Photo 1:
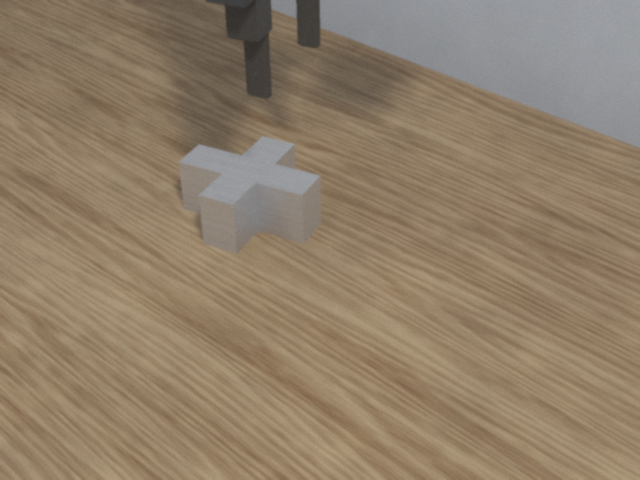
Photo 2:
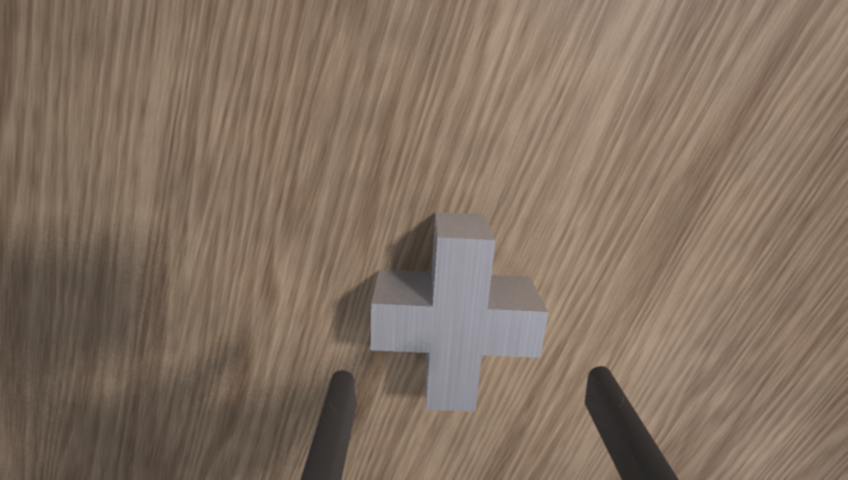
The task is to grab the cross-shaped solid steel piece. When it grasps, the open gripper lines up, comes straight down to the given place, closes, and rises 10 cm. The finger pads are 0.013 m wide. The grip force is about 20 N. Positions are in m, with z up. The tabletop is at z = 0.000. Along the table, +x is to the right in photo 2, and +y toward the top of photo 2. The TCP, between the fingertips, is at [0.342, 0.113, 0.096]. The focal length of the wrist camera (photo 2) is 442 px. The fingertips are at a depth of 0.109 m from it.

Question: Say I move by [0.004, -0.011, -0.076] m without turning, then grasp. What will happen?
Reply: A finger hits the cross-shaped solid steel piece on the way in.
